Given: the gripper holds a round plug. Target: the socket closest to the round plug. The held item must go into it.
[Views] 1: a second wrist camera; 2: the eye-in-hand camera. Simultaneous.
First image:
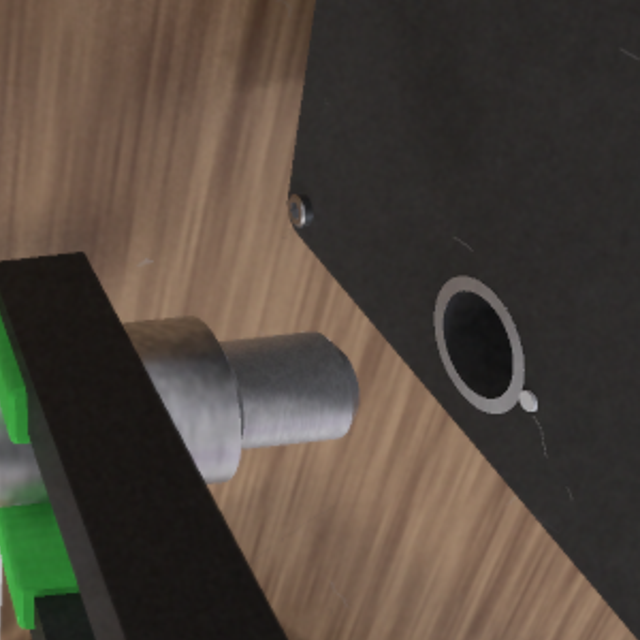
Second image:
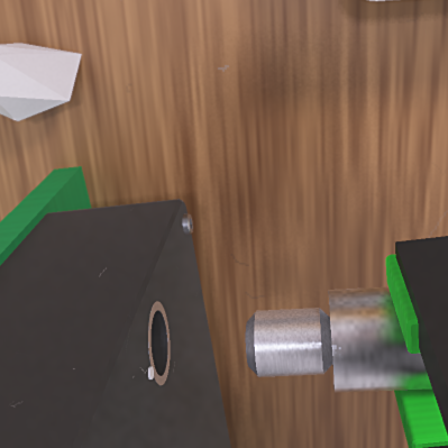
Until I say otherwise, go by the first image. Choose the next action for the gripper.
Swing the round plug's back end 2° away from the camera, pivoting on its tip. Shift the round plug 2.0 mm up in the image and 1.9 mm away from the camera. Then slide it straight in.
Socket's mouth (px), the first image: [476, 344]
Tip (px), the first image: [338, 382]
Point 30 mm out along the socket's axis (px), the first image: [190, 382]
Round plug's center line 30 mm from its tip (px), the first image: [48, 414]
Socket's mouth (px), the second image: [159, 342]
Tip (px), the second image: [248, 343]
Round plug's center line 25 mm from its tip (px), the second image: [397, 337]
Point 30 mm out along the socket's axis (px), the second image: [330, 327]
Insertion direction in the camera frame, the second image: [-0.99, 0.11, 0.08]
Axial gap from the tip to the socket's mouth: 15.9 mm
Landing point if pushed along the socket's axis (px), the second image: [156, 352]
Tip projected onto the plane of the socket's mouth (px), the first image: [493, 362]

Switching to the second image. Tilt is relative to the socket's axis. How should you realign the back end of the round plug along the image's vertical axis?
Tilt it up
